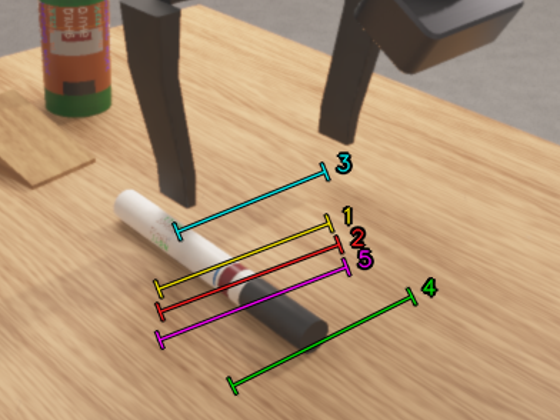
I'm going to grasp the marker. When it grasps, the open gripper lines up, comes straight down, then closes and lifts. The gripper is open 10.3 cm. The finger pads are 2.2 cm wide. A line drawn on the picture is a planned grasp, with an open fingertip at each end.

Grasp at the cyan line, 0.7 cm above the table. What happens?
A finger hits the marker on the way in.
